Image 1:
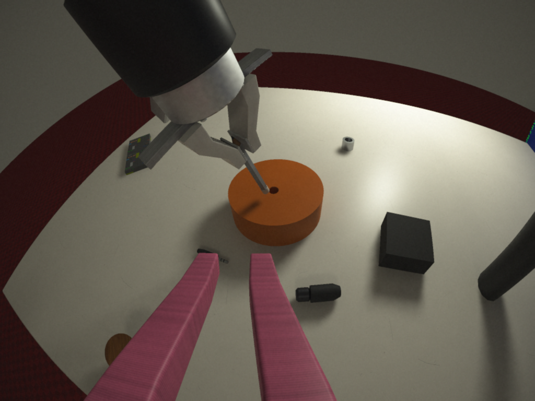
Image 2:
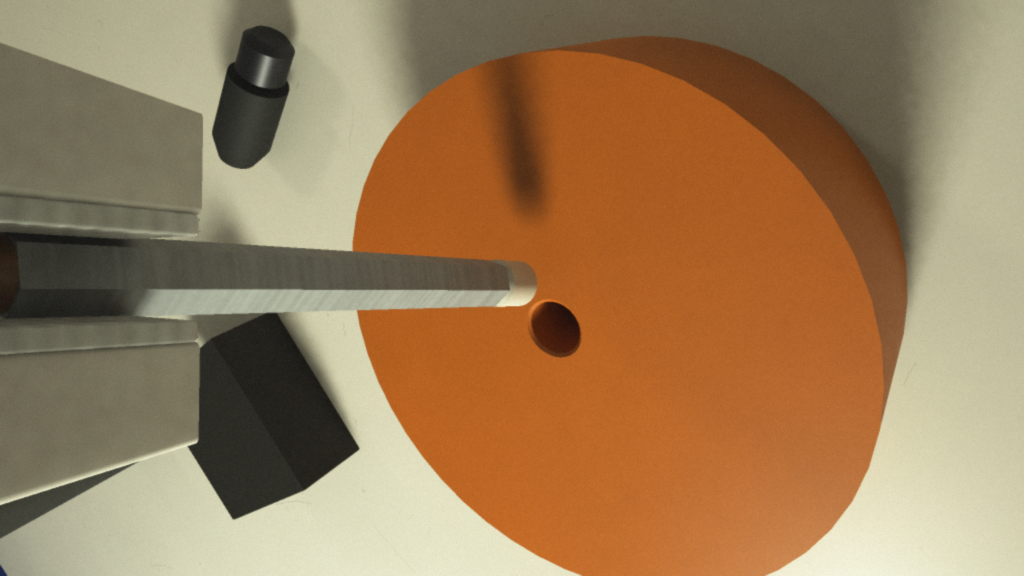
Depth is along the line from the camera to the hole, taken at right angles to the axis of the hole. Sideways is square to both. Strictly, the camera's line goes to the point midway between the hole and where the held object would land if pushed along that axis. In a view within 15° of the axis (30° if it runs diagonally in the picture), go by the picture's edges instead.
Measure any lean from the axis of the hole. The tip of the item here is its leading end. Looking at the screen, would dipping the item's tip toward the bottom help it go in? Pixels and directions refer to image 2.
No

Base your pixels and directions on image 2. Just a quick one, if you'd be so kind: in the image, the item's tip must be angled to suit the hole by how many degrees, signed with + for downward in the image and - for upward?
-17°

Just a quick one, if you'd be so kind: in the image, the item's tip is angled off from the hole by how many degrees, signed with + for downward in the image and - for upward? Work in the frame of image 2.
+17°

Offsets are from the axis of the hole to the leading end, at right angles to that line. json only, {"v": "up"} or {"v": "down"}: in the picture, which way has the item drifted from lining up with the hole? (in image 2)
{"v": "up"}

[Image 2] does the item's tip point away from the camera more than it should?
yes

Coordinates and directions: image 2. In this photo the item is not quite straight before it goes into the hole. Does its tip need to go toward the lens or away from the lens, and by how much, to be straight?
Toward the lens, 11°

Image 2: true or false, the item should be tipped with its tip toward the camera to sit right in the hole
true
